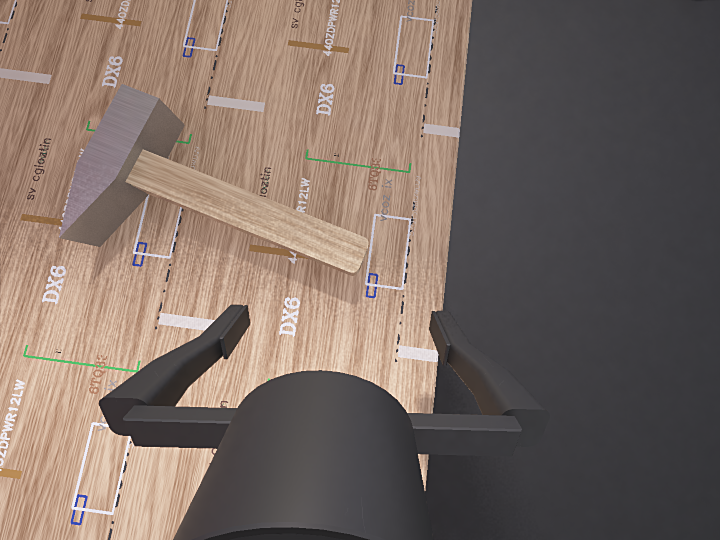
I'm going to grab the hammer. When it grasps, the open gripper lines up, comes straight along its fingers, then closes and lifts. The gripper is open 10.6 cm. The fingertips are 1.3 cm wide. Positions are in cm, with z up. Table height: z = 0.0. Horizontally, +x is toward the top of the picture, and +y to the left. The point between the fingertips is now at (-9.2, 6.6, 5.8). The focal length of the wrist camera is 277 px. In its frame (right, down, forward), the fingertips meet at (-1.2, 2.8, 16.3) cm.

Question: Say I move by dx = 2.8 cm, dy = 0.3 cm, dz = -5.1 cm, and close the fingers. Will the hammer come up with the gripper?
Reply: No.

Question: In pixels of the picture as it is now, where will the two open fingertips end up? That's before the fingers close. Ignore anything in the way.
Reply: (272, 276) and (408, 280)

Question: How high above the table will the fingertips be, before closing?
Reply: 0.7 cm
